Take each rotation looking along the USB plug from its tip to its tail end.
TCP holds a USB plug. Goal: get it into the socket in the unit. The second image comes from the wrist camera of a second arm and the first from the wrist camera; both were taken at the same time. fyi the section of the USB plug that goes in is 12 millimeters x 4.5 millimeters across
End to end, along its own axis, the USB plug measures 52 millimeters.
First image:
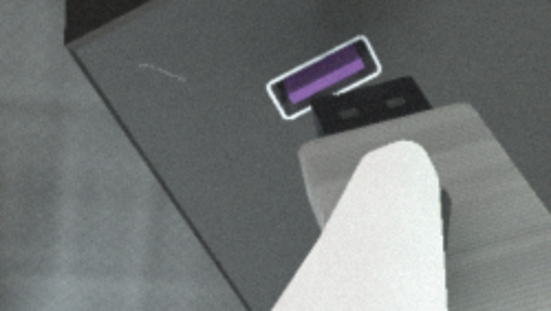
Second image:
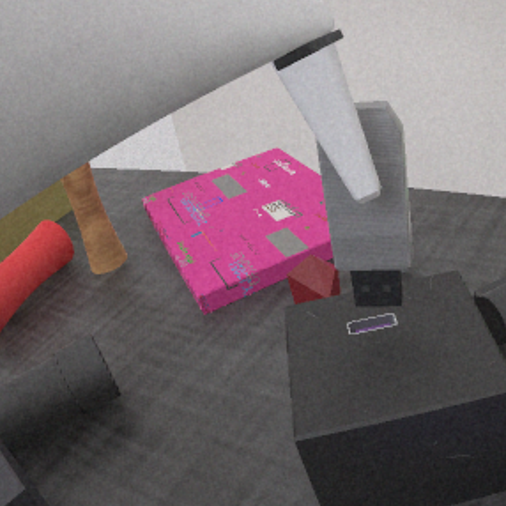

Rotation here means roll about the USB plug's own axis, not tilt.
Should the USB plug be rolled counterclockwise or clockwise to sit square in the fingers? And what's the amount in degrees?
14.7° clockwise
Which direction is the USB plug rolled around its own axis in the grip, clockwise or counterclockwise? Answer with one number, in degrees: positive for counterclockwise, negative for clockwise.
14.7
